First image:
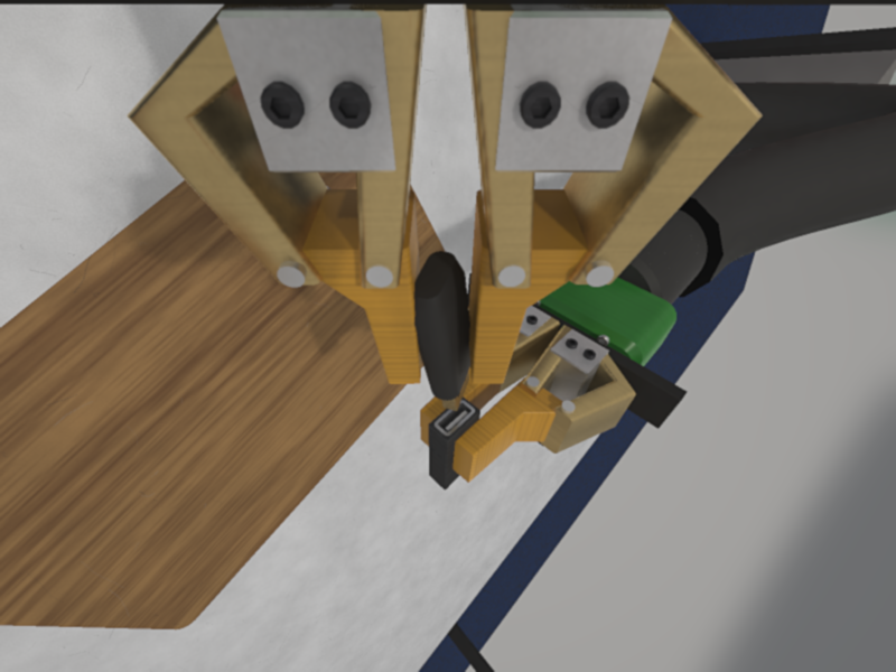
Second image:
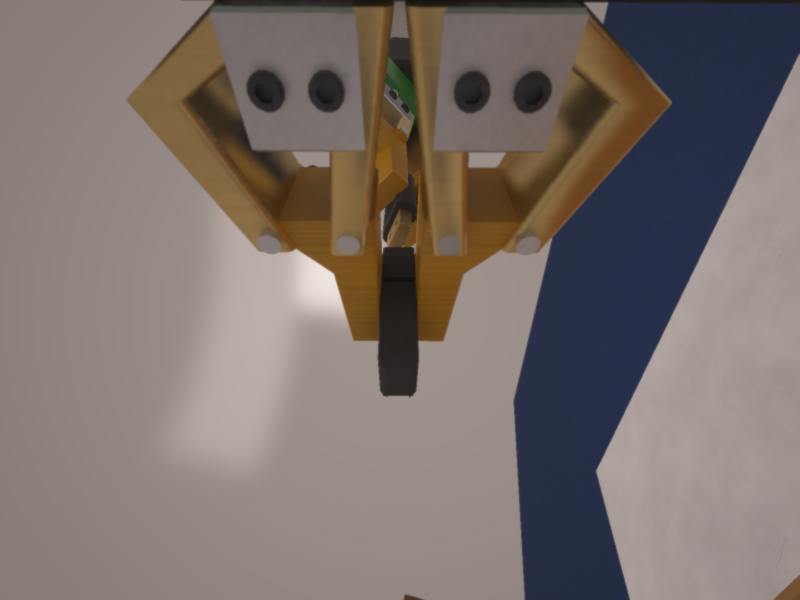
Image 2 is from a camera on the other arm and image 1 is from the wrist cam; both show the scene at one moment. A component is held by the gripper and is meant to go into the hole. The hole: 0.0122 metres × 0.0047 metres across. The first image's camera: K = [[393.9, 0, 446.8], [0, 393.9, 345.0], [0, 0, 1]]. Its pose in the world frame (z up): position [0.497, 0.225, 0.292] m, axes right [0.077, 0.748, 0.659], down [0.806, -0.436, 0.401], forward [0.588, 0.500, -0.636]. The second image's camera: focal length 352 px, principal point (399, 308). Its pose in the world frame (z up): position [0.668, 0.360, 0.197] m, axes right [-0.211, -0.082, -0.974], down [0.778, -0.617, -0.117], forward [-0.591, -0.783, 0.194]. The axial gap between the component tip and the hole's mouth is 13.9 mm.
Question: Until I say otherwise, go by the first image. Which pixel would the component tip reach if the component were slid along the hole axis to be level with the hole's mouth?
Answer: (454, 417)
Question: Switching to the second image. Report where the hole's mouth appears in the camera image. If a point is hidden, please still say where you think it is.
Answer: (398, 267)
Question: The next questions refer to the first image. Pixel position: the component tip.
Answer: (456, 392)
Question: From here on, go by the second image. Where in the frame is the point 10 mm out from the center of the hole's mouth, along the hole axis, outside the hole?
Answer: (398, 247)
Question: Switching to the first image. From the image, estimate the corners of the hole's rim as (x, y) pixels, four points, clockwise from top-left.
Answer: (437, 424), (462, 402), (472, 410), (447, 433)
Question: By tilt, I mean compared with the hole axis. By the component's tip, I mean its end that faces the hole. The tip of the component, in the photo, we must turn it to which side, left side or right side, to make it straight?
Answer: left
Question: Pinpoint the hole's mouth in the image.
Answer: (454, 417)
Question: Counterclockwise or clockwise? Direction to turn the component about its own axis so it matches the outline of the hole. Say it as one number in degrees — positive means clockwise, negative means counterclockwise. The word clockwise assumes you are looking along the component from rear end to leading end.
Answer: 23
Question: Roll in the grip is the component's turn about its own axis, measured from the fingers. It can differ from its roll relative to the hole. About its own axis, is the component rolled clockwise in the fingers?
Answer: yes
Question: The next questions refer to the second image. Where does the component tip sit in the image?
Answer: (399, 239)
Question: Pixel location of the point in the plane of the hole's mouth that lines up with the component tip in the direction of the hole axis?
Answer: (398, 267)
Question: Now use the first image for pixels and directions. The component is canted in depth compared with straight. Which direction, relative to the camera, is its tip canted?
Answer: Away from the camera
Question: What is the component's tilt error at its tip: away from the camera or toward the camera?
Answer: The tip is off by 8° away from the camera.
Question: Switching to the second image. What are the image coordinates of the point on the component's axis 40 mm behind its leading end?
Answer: (399, 196)
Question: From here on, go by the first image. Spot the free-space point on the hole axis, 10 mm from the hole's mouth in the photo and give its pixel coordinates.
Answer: (456, 400)
